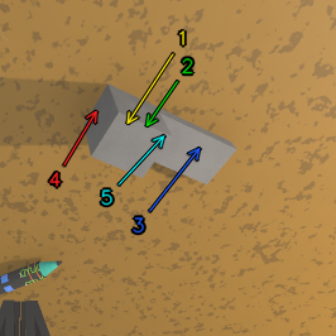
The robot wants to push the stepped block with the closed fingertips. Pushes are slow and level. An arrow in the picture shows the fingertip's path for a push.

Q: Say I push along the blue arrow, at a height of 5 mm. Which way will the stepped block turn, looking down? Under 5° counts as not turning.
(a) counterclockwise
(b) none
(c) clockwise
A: a
